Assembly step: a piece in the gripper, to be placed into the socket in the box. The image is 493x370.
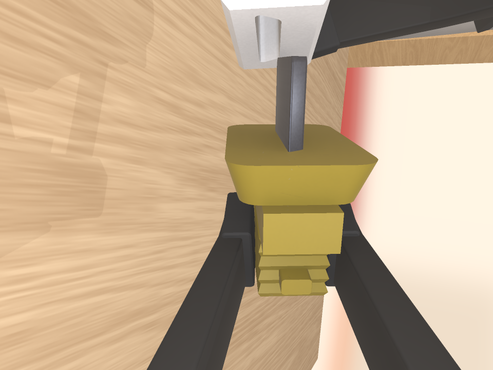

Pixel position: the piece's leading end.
[291, 56]
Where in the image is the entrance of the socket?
[268, 42]
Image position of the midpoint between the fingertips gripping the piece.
[286, 217]
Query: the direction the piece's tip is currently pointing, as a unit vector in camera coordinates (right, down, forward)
[0.00, -0.95, -0.31]
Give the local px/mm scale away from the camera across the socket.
1.4
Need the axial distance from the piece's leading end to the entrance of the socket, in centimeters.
0.49 cm
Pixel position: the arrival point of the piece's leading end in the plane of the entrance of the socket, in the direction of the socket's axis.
[290, 39]
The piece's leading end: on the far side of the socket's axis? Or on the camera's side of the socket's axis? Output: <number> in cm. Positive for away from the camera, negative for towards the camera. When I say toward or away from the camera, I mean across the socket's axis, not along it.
-0.09
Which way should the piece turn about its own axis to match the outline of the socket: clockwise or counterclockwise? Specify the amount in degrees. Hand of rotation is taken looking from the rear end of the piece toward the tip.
counterclockwise, 6°
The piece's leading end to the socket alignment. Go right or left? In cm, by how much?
left, 0.61 cm
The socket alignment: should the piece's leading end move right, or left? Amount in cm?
left, 0.61 cm
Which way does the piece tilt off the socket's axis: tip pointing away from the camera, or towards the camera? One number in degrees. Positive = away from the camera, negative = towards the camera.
-18
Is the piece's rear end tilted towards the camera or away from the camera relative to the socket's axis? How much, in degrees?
away, 18°
